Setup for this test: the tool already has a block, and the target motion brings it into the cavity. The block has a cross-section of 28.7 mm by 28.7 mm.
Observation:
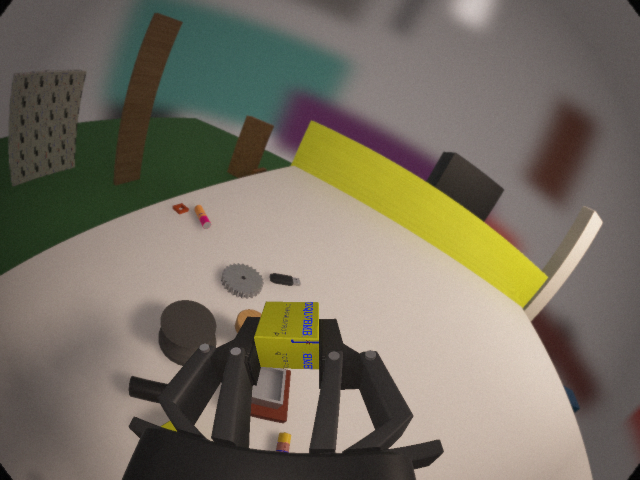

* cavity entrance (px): [264, 381]
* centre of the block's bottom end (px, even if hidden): [292, 349]
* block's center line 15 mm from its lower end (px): [290, 328]
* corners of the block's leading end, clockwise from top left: [270, 331], [318, 332], [317, 369], [262, 366]
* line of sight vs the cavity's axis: 28°
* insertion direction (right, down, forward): [-0.42, 0.79, 0.45]
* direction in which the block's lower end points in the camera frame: [0.00, 0.94, 0.35]
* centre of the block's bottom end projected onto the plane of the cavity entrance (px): [255, 398]
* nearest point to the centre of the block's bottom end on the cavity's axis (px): [302, 326]
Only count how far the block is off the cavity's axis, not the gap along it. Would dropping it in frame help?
No
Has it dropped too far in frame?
Yes
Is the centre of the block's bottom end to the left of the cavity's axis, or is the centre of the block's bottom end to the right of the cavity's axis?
left
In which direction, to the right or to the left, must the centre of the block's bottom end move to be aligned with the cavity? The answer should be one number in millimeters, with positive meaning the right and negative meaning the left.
5.0
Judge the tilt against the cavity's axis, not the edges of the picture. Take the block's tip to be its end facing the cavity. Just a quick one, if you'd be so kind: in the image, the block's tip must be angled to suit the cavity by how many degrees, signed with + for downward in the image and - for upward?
-9°
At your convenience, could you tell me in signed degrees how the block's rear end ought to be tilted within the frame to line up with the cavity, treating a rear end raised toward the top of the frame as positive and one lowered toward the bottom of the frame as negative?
-9°
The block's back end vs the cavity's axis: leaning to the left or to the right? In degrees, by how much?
left, 24°
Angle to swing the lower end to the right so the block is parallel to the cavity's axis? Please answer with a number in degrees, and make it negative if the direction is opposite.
-24
